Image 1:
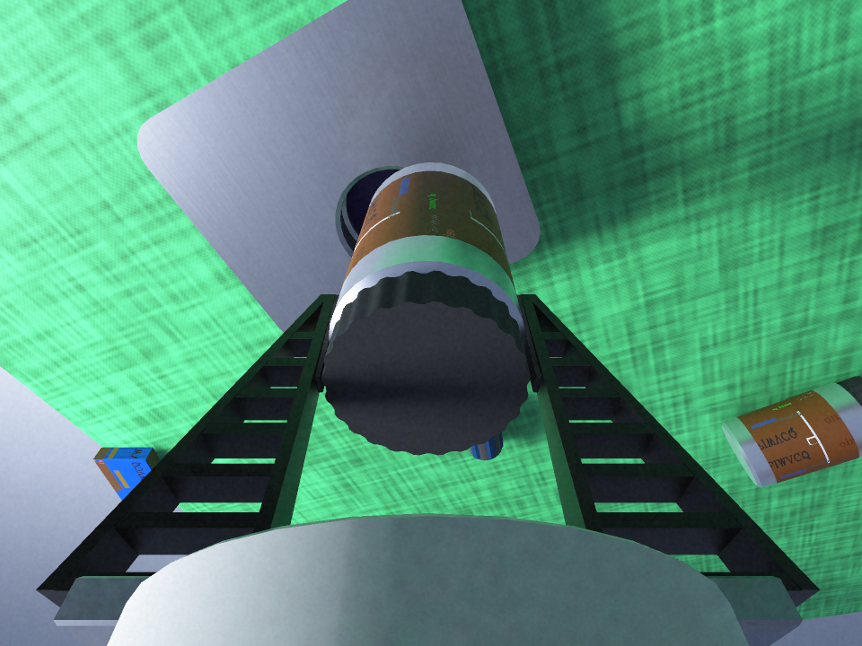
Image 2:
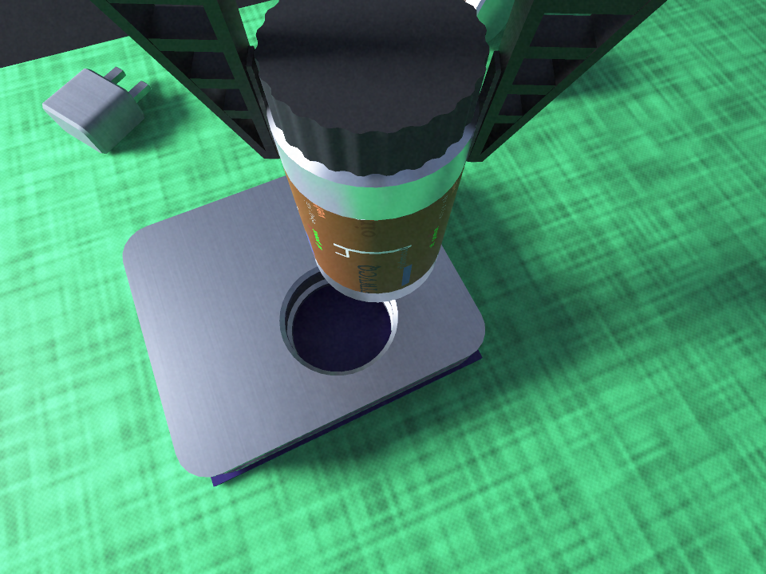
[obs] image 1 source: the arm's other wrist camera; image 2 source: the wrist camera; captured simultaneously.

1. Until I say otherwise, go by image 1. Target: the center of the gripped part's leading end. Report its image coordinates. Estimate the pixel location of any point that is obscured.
(431, 226)
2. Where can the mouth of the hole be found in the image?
(394, 225)
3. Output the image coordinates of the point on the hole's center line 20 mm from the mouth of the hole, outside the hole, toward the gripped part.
(391, 245)
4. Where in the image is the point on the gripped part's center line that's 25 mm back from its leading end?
(430, 257)
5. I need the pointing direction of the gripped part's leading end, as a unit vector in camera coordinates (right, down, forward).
[0.02, -0.58, 0.81]
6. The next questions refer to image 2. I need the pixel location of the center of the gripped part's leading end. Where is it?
(376, 246)
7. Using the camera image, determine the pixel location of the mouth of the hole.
(338, 316)
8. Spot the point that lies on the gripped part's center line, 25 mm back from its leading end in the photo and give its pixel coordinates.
(375, 211)
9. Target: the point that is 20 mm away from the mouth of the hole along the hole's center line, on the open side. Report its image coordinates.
(335, 302)
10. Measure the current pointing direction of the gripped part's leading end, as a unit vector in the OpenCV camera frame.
[0.00, 0.36, 0.93]
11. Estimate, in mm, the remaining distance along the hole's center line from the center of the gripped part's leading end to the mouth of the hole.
38.0 mm
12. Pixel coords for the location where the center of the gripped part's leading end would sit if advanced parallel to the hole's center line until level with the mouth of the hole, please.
(375, 281)
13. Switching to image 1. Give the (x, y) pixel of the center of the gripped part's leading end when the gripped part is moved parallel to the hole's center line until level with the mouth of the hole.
(431, 189)
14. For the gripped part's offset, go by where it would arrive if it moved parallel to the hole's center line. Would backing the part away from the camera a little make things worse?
No
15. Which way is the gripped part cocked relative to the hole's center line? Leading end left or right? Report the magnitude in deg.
right, 1 degree
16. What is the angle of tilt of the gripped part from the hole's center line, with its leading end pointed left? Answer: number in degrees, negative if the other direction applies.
-1
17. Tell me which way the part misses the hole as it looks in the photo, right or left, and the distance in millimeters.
Right, 15.0 millimeters
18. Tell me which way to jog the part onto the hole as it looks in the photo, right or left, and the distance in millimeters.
Left, 15.0 millimeters
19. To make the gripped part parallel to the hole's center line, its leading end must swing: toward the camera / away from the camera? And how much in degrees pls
toward, 1 degree
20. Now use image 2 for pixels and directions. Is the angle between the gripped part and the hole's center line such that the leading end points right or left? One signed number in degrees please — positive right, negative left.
1
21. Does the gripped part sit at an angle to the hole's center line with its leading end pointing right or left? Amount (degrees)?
right, 1 degree
